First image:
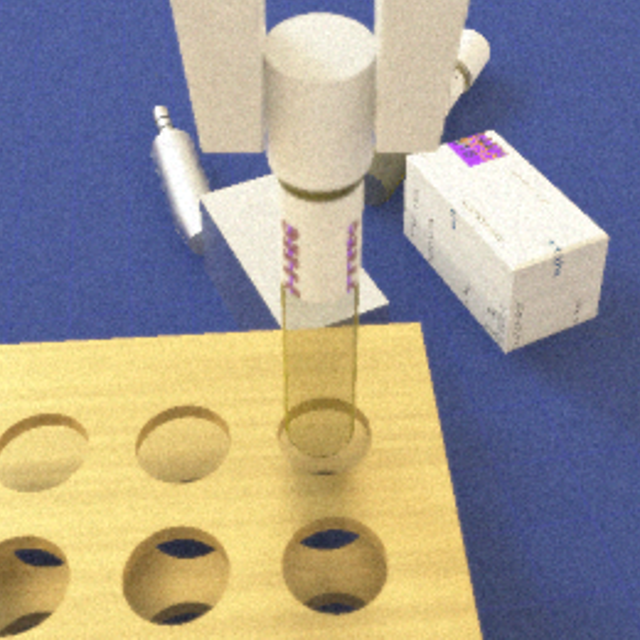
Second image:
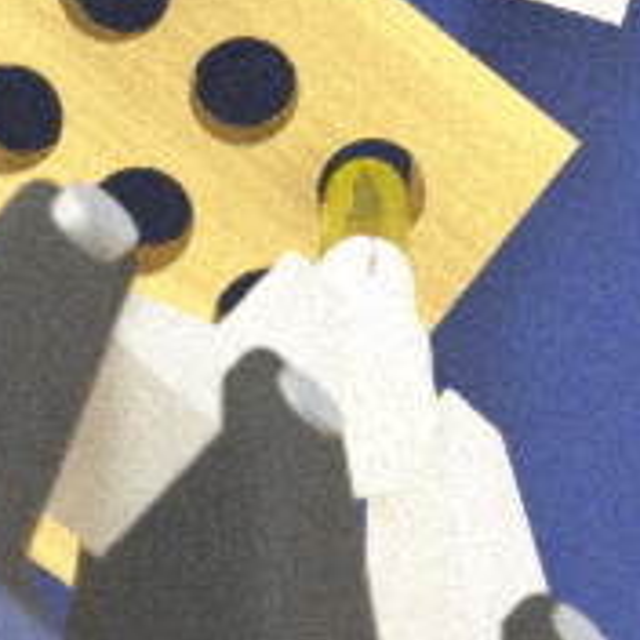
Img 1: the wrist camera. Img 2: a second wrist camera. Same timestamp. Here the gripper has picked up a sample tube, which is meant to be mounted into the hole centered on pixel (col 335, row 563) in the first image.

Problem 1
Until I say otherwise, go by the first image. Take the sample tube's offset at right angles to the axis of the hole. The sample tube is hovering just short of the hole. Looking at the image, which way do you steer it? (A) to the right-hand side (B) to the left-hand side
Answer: A
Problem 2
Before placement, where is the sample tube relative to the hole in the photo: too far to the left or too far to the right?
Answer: It's too far to the left.
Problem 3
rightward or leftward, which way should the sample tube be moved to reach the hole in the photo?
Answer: rightward
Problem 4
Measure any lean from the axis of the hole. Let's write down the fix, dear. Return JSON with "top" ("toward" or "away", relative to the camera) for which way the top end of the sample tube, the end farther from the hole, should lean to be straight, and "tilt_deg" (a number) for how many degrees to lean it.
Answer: {"top": "away", "tilt_deg": 7}
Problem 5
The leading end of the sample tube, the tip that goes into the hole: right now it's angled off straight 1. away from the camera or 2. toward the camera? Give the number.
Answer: 1
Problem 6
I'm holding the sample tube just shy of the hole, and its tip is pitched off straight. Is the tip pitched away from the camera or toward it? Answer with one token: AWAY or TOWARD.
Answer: AWAY
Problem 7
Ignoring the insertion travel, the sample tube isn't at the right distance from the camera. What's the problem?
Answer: It's too far from the camera.
